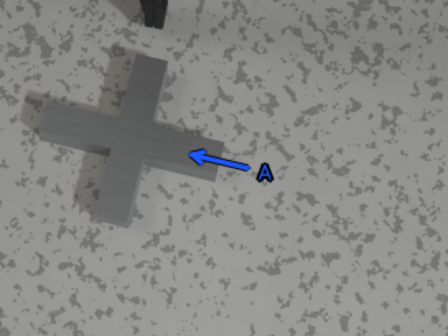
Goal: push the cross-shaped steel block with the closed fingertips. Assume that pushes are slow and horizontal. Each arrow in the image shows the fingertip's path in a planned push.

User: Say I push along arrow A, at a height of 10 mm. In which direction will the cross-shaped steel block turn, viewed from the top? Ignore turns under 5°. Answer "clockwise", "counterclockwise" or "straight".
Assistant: straight

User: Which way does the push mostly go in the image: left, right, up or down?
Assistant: left
